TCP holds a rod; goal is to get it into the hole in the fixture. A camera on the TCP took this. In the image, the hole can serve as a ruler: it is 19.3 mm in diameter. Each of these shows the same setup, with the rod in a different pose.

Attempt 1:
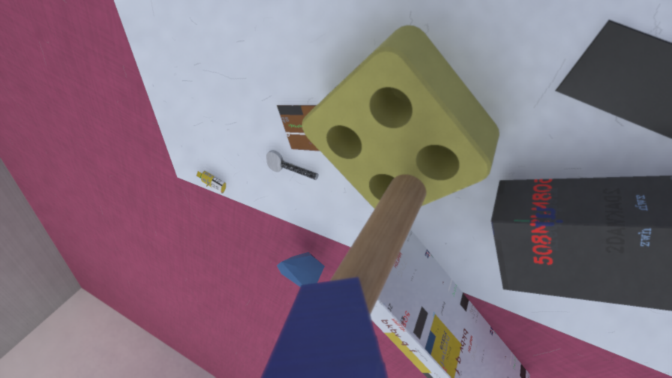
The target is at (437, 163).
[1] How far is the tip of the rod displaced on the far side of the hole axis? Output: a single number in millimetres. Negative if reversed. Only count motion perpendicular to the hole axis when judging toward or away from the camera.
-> 12.9
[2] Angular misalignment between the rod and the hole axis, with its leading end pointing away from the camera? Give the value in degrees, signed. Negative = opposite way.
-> 4

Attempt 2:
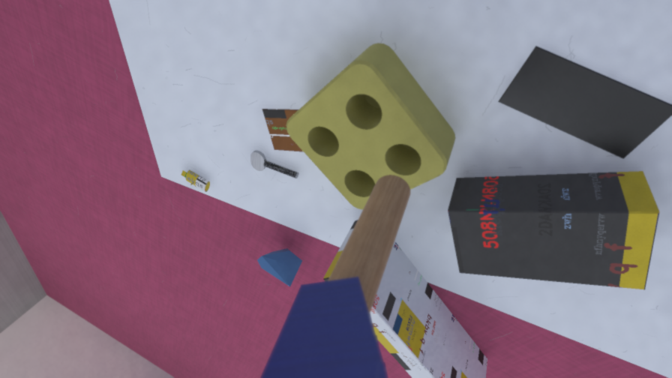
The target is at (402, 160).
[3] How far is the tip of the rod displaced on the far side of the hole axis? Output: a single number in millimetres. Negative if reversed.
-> -0.7
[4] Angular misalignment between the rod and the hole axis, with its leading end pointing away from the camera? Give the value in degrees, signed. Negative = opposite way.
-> 4

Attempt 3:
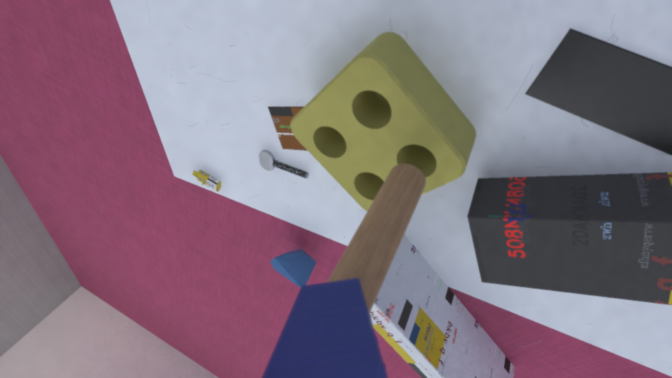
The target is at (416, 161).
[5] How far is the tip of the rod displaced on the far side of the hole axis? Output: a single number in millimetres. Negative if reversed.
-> 0.0
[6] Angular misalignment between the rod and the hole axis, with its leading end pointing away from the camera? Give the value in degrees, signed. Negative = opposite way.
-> 0

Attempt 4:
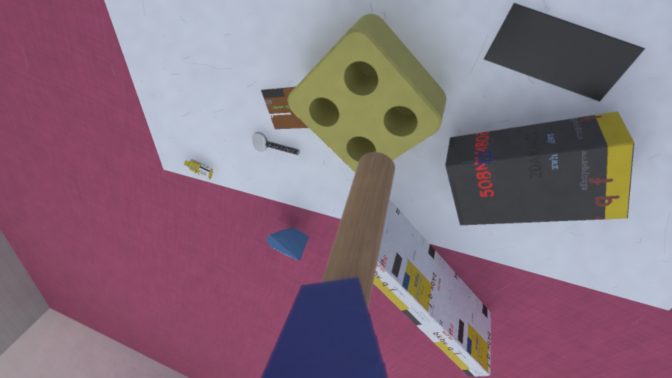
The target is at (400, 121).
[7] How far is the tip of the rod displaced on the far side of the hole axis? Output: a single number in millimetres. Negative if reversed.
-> -4.4
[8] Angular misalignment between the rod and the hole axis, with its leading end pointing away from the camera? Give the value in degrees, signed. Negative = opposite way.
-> -2

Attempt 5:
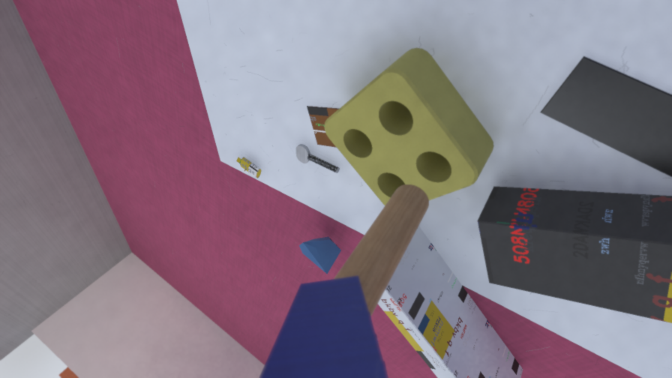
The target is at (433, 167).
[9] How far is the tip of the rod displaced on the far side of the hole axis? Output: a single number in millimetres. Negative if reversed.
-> -2.5
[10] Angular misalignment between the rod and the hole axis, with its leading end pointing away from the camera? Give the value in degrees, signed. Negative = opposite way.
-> 10

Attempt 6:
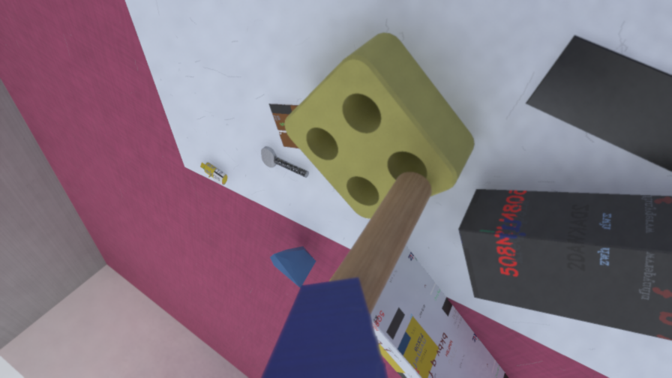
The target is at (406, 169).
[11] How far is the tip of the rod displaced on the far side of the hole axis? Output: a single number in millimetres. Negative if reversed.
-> 3.5
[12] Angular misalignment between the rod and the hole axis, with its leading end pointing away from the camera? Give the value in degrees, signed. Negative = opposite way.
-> 4

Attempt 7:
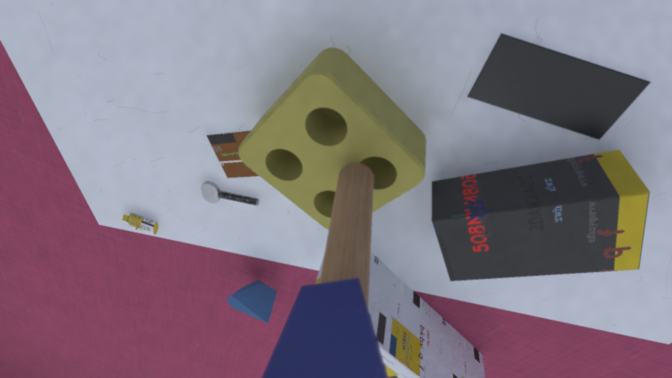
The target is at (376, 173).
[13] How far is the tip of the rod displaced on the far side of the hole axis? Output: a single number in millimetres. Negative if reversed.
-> 2.7
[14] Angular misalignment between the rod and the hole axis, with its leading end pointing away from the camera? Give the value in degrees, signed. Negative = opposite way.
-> 2

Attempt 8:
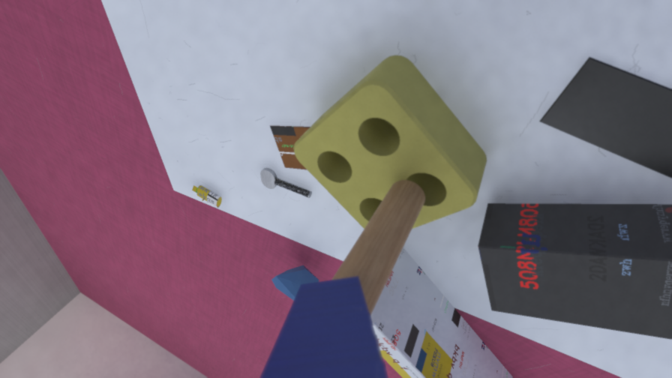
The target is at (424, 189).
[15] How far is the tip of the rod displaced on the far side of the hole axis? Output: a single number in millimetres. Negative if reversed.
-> 5.3
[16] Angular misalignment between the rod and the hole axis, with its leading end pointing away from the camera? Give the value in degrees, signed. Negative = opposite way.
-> 6
